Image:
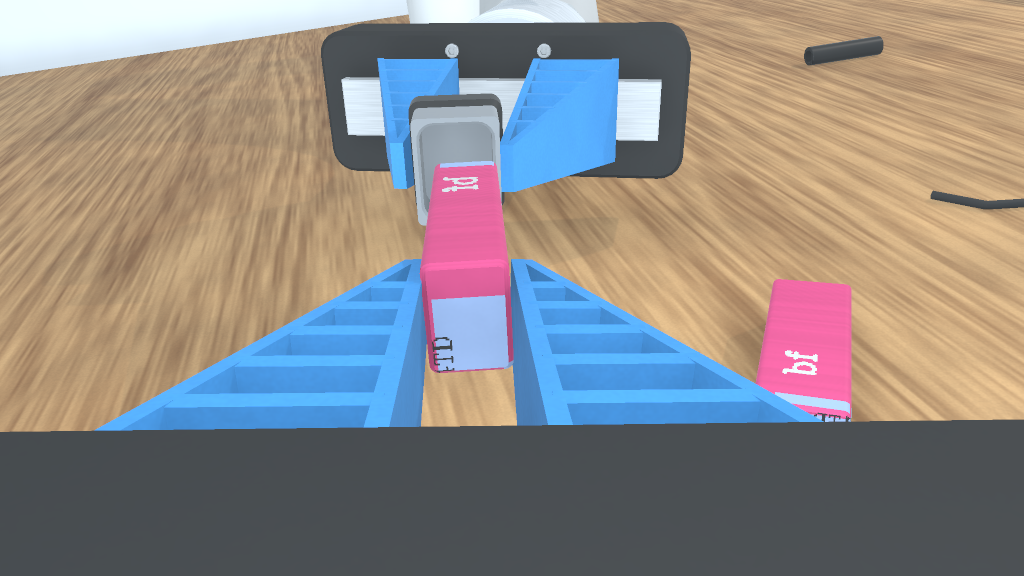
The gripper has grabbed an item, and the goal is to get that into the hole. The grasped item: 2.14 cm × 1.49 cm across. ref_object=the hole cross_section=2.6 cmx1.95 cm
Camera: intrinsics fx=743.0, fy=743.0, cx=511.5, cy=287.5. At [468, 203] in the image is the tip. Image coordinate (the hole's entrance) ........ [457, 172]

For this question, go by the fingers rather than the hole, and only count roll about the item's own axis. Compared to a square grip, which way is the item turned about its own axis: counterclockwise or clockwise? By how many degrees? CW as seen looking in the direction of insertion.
Counterclockwise, 3.8°
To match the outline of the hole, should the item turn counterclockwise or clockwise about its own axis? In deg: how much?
Clockwise, 1.1°
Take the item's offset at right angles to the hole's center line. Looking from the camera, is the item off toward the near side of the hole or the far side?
Far side
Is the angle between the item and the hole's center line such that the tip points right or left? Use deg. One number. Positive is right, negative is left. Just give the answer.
0.5
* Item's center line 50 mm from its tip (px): [468, 293]
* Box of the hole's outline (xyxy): [417, 123, 495, 219]
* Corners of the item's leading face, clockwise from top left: [438, 166], [492, 163], [496, 239], [444, 242]
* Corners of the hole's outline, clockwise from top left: [417, 126], [491, 123], [495, 216], [425, 219]
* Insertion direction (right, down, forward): [-0.06, -0.44, 0.90]
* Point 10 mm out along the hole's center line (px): [457, 184]
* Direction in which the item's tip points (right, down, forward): [-0.05, -0.43, 0.90]
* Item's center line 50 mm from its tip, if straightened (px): [470, 295]
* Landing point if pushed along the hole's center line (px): [467, 175]
